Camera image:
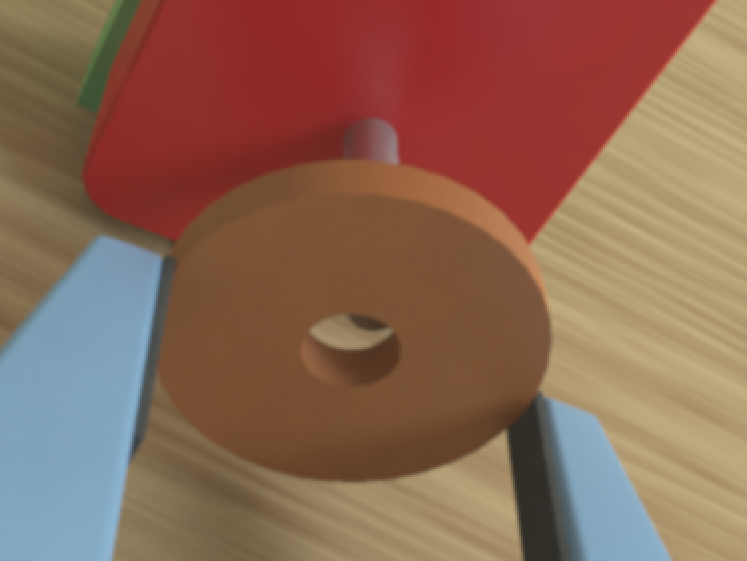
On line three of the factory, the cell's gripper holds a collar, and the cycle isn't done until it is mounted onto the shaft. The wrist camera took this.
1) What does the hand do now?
Shift the collar 2.2 mm right. Then slide it straight on.
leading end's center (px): (351, 314)
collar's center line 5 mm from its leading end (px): (351, 350)
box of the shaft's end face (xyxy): [347, 291, 401, 331]
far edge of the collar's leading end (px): (353, 444)
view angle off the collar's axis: 43°
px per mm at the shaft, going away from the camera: 7.6
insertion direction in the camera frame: [0.00, -0.60, 0.80]

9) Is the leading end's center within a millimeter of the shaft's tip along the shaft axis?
yes
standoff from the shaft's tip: 0.1 mm
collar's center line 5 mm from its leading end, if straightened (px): (351, 350)
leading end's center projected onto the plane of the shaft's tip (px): (351, 313)
